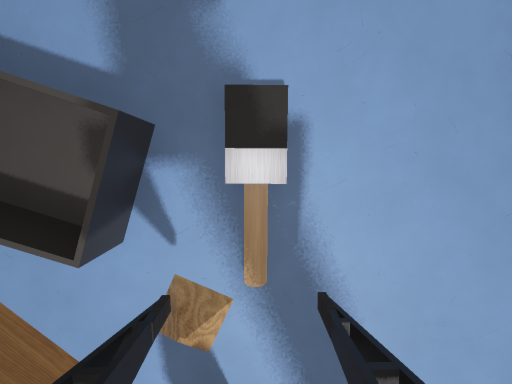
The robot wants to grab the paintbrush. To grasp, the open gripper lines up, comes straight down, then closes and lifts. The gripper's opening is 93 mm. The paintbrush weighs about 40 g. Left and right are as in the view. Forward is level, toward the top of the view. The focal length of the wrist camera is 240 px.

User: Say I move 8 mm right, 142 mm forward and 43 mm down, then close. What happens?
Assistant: It's held firmly, and lifts cleanly.

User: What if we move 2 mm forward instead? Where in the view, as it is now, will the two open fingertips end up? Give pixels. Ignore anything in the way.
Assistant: [170, 299] and [317, 296]

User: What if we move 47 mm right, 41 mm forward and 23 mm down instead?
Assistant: [246, 229] and [376, 227]

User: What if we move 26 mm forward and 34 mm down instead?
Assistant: [185, 245] and [306, 243]

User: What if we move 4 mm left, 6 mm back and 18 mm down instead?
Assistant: [174, 296] and [304, 294]

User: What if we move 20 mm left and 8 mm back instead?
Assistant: [139, 314] and [285, 311]

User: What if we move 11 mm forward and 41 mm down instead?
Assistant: [188, 261] and [304, 259]

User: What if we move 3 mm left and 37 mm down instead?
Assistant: [183, 276] and [301, 274]
